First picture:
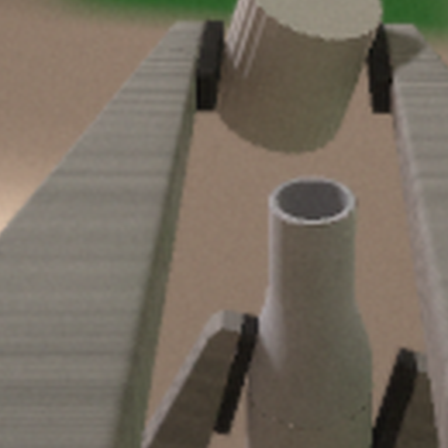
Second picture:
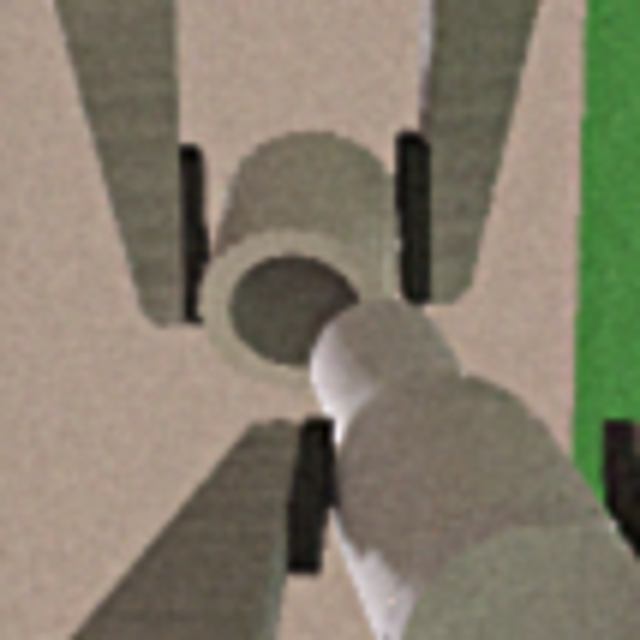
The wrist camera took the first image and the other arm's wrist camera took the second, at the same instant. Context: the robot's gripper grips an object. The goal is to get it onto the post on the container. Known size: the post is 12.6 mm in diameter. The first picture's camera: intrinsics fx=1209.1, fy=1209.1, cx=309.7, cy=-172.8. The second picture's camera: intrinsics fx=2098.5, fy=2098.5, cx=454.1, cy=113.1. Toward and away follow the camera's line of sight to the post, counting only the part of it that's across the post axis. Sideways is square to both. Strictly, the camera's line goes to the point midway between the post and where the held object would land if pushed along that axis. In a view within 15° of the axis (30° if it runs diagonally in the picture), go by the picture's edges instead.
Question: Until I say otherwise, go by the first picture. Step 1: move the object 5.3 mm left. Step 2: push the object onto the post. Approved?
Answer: Not yet. That move goes the wrong way. Swing the object's back end 15° left and 13° away from the camera, pivoting on its leading end. Move the object 5.3 mm right. Then guide it straight on.
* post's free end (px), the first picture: [312, 199]
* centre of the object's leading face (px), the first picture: [276, 105]
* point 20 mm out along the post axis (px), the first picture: [314, 71]
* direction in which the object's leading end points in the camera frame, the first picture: [-0.27, 0.85, 0.45]
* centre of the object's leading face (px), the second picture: [295, 311]
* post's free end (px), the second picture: [378, 362]
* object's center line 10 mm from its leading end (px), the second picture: [305, 257]
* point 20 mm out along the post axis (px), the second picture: [339, 287]
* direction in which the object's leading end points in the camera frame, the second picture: [-0.04, 0.47, -0.88]
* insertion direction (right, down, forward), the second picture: [0.23, 0.26, -0.94]
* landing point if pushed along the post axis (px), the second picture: [321, 369]
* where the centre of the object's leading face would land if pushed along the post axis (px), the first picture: [275, 198]
